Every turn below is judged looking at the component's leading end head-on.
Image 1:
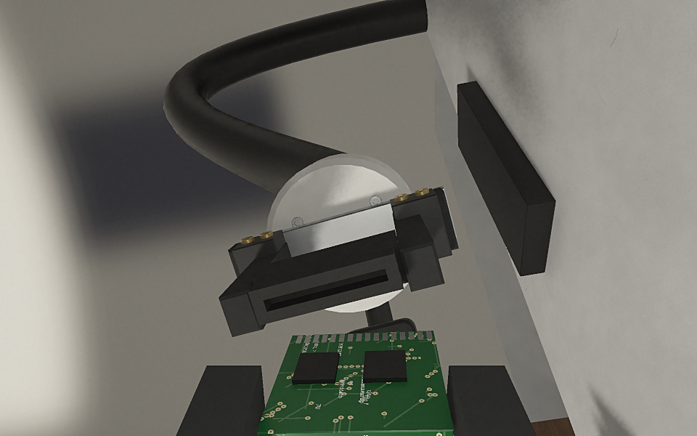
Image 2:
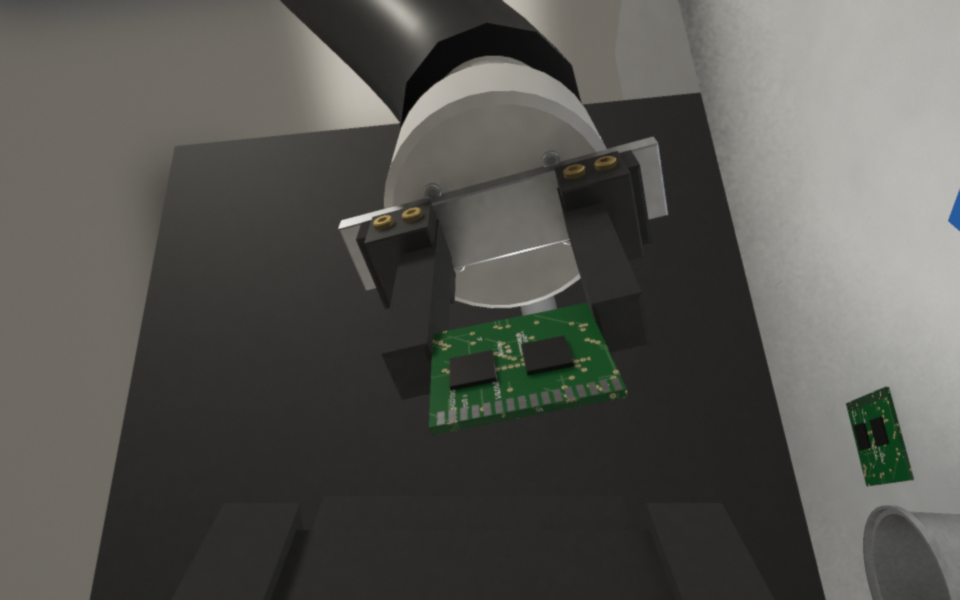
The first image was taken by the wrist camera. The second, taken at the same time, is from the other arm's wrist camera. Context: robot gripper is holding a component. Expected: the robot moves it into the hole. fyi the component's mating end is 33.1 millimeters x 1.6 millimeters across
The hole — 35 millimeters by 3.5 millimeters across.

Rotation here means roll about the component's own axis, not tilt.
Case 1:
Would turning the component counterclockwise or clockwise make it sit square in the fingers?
counterclockwise
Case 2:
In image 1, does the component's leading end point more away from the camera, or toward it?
away
